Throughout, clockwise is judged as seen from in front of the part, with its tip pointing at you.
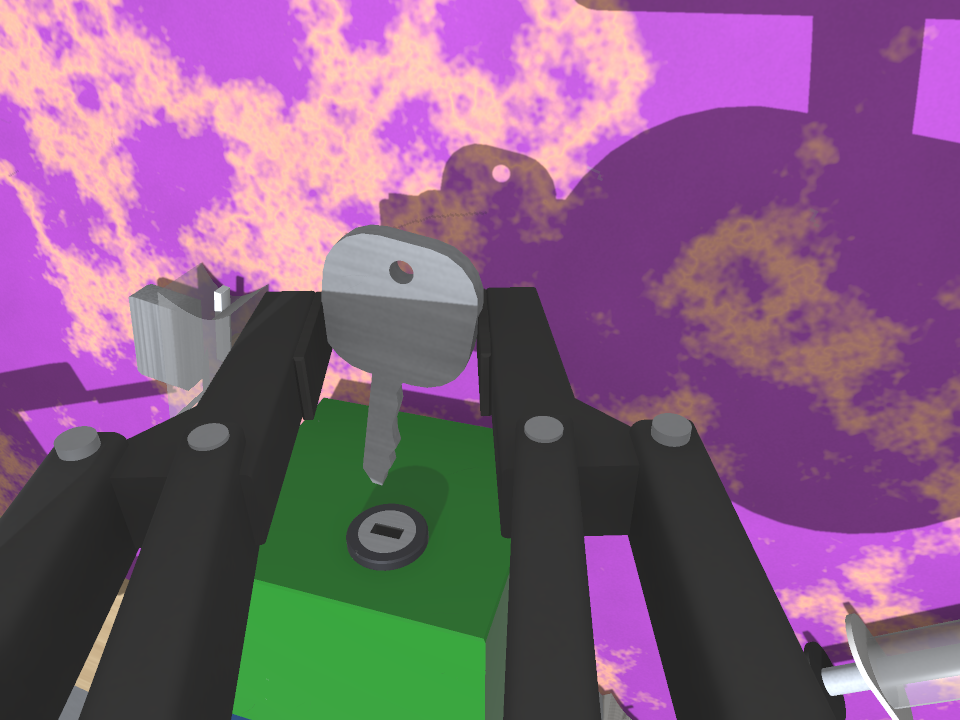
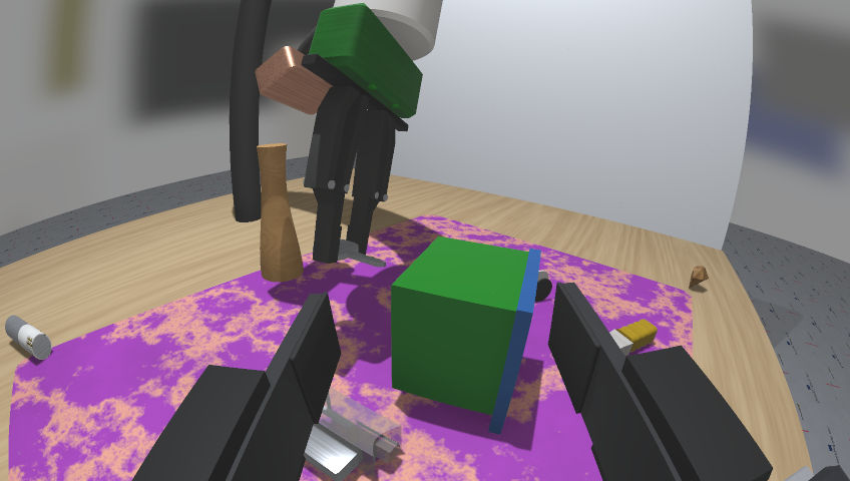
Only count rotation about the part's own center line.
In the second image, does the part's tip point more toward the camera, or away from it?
Toward
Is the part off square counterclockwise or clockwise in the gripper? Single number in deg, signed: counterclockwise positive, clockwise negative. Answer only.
+16.5
